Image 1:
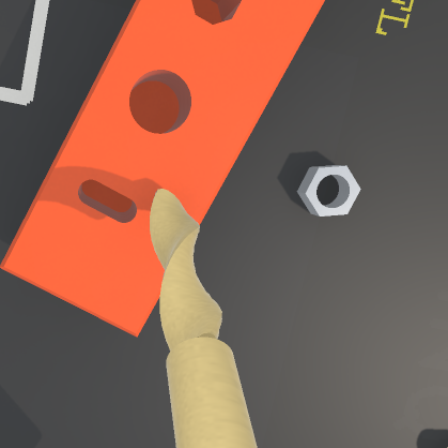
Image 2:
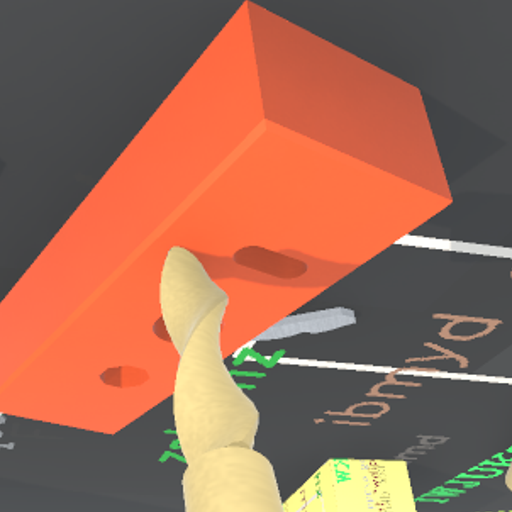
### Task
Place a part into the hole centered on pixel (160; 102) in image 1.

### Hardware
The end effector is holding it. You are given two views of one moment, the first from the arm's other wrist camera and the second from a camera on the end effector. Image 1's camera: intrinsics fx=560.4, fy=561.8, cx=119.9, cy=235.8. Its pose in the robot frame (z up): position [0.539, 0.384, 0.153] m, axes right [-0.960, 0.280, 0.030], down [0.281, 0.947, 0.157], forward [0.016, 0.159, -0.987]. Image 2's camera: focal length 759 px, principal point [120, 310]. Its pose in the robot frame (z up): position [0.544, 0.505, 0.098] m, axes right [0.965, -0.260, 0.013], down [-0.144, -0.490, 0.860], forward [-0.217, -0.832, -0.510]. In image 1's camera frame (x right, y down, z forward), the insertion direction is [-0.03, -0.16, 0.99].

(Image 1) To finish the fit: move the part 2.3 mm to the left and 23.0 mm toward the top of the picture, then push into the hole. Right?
Not yet. Tilt the part's back end 25.1° toward the top of the picture, pivoting on its leading end. Then make that move, and guide it straight in.
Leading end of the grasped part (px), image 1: [170, 206]
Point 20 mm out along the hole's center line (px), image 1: [171, 93]
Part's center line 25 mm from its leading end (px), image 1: [183, 274]
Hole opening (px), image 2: [188, 327]
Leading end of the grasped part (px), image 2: [188, 270]
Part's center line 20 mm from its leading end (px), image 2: [201, 341]
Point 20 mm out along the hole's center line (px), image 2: [194, 423]
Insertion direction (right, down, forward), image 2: [-0.01, -0.86, 0.51]
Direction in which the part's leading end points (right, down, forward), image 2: [-0.02, -0.56, 0.83]
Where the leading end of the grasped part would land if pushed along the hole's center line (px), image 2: [187, 259]
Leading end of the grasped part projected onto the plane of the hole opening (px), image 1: [169, 205]
